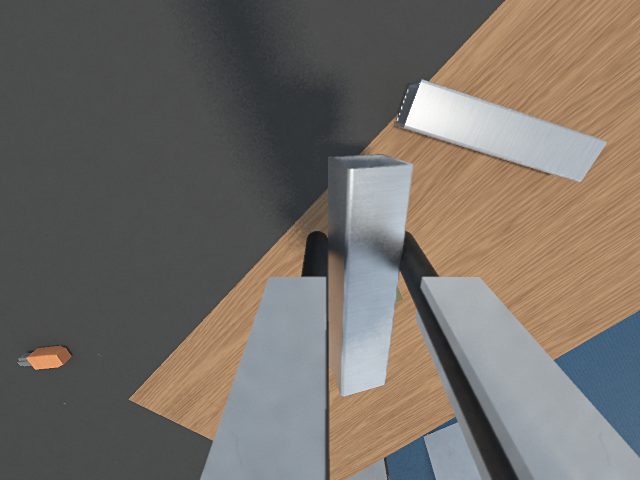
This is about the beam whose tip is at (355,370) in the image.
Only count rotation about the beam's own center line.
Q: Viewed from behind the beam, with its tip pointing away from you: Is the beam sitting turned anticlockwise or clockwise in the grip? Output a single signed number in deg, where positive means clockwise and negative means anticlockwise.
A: -16.6
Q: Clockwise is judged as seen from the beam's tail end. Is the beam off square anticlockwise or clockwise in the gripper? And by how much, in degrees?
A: 16.6° anticlockwise
